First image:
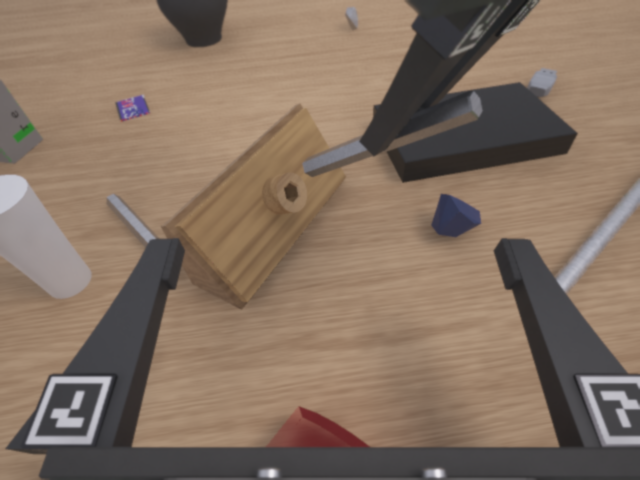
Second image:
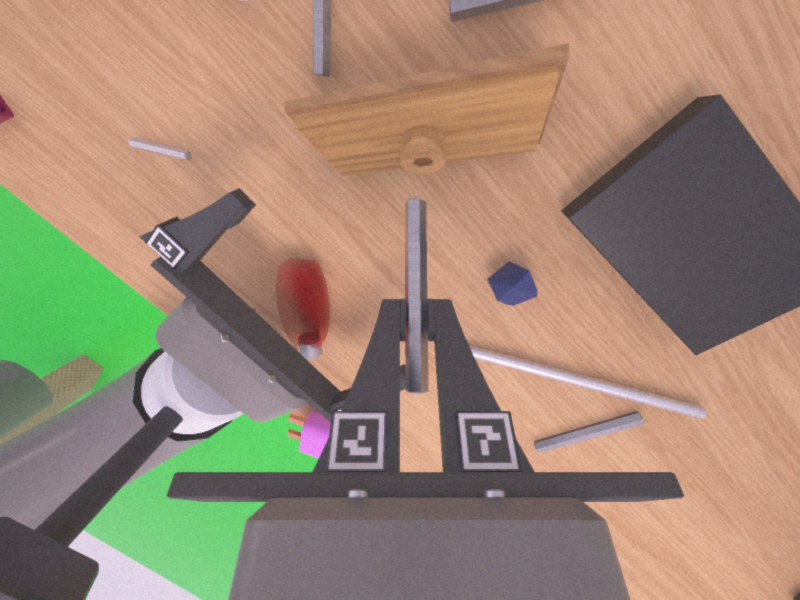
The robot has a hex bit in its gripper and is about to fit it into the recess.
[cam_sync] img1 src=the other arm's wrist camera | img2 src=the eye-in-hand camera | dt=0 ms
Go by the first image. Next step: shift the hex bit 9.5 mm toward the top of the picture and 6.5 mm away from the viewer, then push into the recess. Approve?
Not yet. That move goes the wrong way. Swing the hex bit's back end 4.1° toward the bottom of the picture, pivoting on its leading end. Move the hex bit 9.5 mm toward the bottom of the picture and 6.5 mm away from the viewer. Then guide it straight in.
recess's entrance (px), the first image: [292, 192]
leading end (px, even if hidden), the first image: [309, 167]
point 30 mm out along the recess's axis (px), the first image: [336, 183]
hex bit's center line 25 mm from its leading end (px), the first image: [349, 152]
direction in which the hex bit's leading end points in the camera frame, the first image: [-0.67, 0.11, 0.74]
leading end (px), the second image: [415, 201]
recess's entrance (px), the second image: [422, 163]
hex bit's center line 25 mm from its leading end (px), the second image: [415, 259]
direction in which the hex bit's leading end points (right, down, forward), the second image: [0.00, -0.99, 0.14]
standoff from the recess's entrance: 21.9 mm
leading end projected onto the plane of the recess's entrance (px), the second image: [414, 151]
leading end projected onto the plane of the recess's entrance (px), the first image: [278, 175]
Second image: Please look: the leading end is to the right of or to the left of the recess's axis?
left
